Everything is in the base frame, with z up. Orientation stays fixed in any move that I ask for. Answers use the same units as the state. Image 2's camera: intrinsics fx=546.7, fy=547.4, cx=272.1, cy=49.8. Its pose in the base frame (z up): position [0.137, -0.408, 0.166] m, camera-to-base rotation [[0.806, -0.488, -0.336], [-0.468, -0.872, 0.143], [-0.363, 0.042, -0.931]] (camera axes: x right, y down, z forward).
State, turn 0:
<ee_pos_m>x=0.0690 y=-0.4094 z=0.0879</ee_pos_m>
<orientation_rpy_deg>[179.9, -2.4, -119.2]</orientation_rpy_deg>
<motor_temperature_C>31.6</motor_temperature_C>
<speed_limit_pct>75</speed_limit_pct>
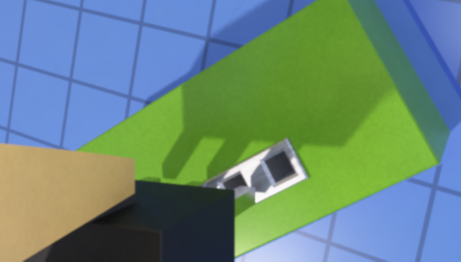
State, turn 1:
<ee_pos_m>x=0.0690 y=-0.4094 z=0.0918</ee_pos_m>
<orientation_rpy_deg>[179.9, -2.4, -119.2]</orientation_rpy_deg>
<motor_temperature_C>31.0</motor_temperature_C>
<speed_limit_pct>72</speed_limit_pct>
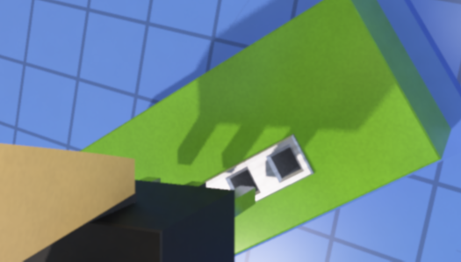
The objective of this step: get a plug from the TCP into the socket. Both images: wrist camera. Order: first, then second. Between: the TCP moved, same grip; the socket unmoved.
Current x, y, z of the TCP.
x=0.0690 y=-0.4094 z=0.0918
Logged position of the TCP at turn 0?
x=0.0690 y=-0.4094 z=0.0879
